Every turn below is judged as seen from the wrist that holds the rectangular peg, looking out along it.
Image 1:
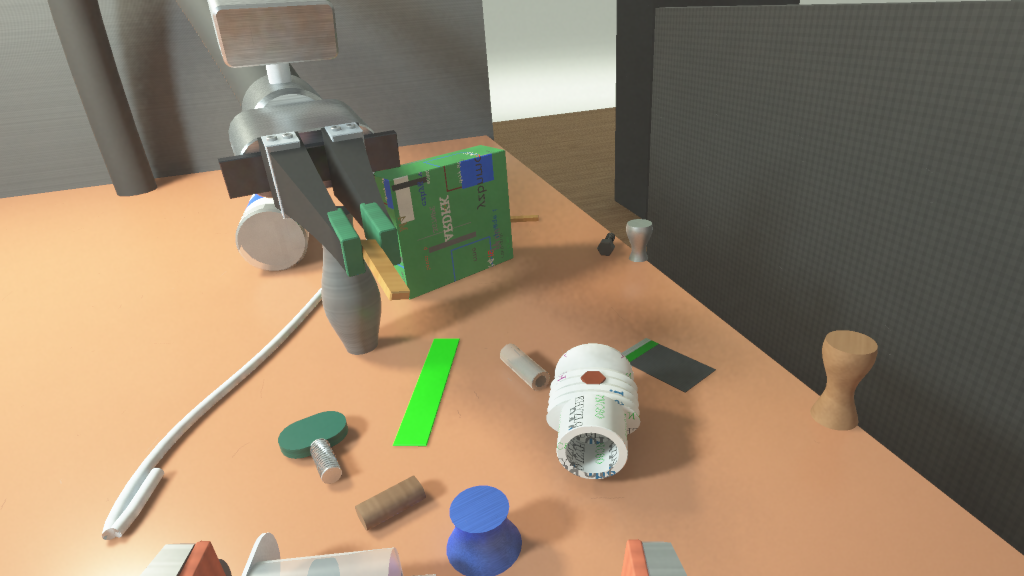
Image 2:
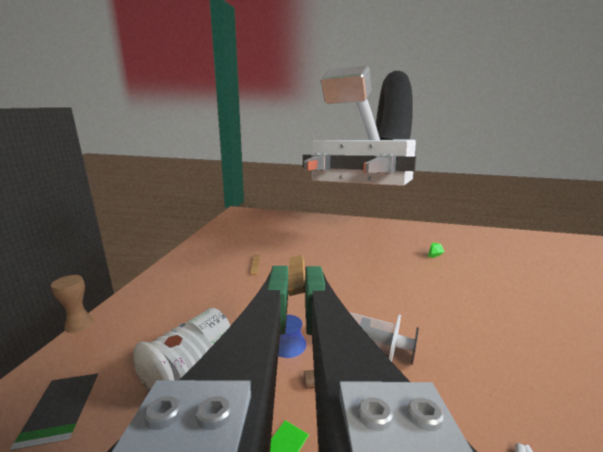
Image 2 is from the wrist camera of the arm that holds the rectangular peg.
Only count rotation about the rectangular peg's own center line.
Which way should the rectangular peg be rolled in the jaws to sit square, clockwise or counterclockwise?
Clockwise
